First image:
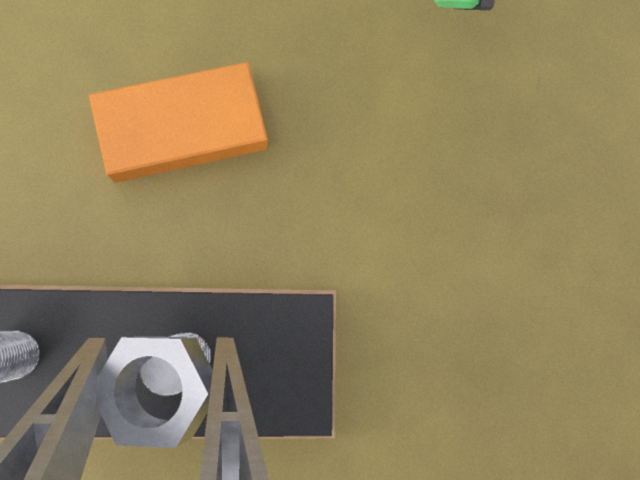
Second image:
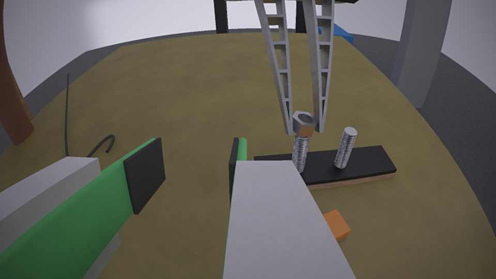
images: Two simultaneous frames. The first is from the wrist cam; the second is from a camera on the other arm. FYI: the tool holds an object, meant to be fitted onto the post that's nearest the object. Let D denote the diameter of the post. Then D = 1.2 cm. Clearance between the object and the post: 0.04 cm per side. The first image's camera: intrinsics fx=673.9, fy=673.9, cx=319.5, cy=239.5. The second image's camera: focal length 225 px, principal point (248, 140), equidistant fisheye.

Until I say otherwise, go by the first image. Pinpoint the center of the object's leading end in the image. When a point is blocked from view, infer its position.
(167, 386)

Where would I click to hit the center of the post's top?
(168, 365)

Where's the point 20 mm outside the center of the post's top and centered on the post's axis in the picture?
(153, 373)

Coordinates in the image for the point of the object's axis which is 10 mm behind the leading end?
(148, 391)

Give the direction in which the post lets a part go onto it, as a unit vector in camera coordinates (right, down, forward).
[-0.10, 0.12, 0.99]

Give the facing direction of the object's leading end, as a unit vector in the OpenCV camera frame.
[0.11, 0.11, 0.99]

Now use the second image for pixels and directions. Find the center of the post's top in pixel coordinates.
(302, 134)

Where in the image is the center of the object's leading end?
(301, 128)

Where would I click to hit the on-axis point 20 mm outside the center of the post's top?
(305, 112)

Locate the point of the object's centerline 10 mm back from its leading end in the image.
(305, 118)

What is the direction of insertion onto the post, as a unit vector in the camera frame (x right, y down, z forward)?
[0.04, 0.76, 0.65]

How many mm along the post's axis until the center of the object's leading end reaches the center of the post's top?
2.3 mm

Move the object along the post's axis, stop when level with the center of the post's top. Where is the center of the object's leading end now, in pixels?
(301, 131)

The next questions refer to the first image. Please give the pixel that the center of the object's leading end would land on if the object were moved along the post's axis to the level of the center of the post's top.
(168, 385)

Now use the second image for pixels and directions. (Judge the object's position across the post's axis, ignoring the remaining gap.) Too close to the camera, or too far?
Too far.

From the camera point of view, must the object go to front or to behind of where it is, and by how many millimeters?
To front, 3.5 mm

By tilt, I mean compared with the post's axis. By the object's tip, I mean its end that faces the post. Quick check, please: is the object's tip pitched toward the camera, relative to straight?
Yes

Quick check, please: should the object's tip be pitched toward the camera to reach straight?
No

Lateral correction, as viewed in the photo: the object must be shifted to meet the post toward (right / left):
Right

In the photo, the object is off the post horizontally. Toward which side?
The left side

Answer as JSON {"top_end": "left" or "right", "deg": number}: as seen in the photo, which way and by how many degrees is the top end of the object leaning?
{"top_end": "right", "deg": 11}

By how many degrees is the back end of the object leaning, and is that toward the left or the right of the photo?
11°, toward the right.

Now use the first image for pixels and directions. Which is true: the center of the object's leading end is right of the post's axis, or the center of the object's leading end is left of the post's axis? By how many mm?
0.1 mm right
